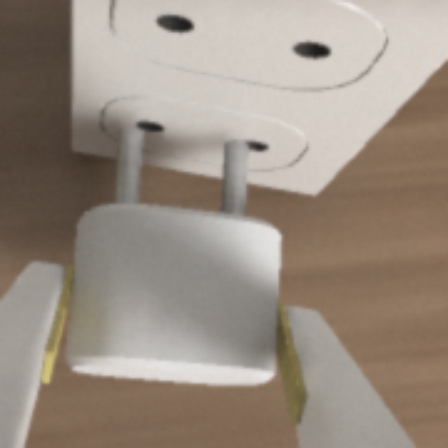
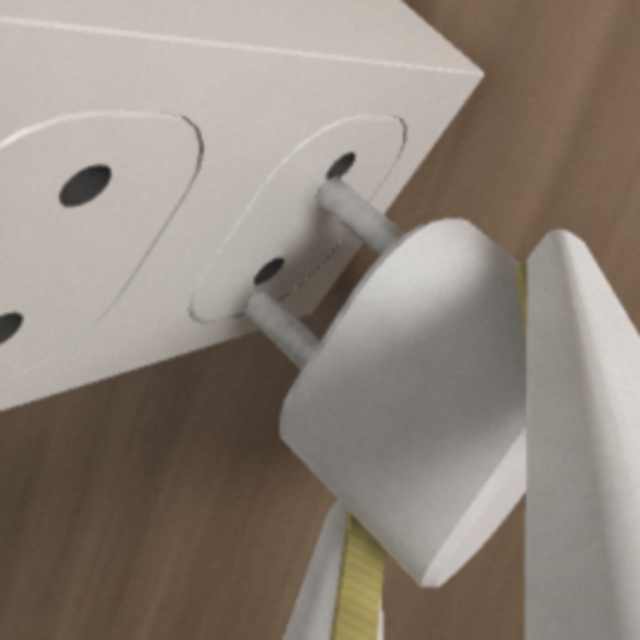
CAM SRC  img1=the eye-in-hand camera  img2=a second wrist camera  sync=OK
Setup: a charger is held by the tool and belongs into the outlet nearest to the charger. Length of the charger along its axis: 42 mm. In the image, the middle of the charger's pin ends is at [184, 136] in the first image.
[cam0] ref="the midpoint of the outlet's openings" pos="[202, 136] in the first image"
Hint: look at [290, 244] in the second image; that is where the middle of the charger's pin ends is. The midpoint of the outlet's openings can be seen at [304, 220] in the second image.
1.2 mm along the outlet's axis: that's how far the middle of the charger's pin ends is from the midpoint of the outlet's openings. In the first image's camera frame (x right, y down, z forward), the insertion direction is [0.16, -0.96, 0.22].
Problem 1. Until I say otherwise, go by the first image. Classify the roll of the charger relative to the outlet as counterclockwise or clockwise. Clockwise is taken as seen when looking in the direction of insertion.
Clockwise
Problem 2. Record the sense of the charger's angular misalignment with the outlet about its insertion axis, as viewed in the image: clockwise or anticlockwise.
clockwise
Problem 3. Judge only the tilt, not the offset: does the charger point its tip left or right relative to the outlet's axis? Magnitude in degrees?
Left, 5°
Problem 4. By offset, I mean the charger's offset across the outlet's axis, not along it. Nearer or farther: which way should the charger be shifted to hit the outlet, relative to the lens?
Farther
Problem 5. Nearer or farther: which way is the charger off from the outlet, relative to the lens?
Nearer
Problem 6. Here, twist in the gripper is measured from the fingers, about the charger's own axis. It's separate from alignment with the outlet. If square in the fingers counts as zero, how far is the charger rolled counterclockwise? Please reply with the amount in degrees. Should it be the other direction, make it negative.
-5
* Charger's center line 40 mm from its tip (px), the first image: [169, 362]
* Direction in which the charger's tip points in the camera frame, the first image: [0.07, -0.98, 0.21]
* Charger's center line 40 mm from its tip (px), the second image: [515, 453]
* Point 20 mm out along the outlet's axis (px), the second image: [401, 325]
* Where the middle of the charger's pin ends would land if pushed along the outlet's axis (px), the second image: [285, 239]
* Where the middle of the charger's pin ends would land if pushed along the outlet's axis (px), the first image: [185, 130]
